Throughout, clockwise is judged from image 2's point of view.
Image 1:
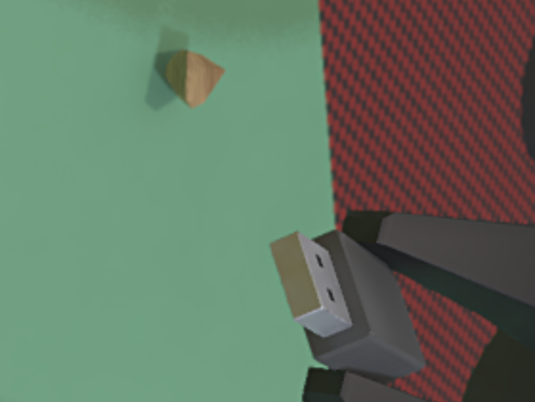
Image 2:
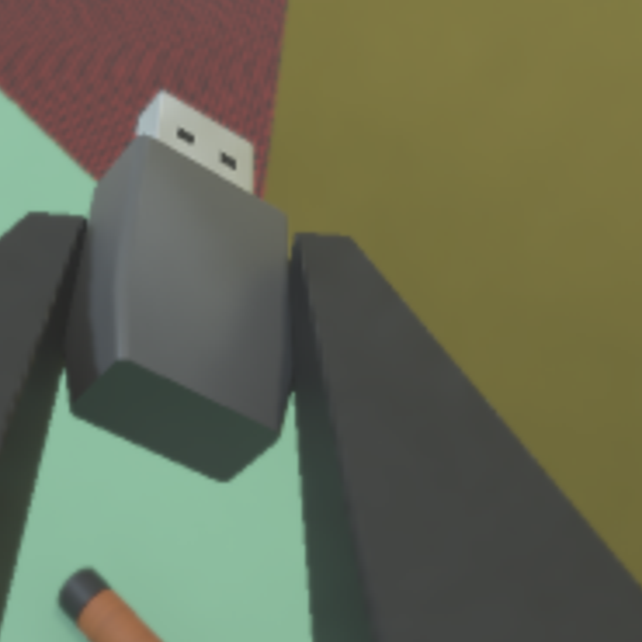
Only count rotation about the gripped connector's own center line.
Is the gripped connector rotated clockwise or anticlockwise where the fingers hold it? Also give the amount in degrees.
Clockwise, 31°

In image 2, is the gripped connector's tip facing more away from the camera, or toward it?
Away

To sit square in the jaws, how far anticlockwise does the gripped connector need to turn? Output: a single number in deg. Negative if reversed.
31
